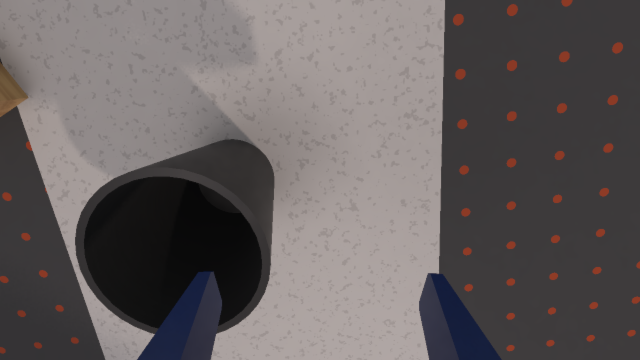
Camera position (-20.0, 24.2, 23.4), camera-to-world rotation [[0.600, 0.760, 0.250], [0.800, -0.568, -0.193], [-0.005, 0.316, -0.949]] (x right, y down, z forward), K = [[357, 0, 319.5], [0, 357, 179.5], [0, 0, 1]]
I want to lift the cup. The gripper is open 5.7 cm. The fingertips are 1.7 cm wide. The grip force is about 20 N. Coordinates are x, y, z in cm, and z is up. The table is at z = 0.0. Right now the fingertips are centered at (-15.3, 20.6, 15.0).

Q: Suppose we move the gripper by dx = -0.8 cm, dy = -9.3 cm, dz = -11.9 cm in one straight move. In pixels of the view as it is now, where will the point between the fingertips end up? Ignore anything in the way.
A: (196, 241)

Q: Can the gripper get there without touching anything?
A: No.
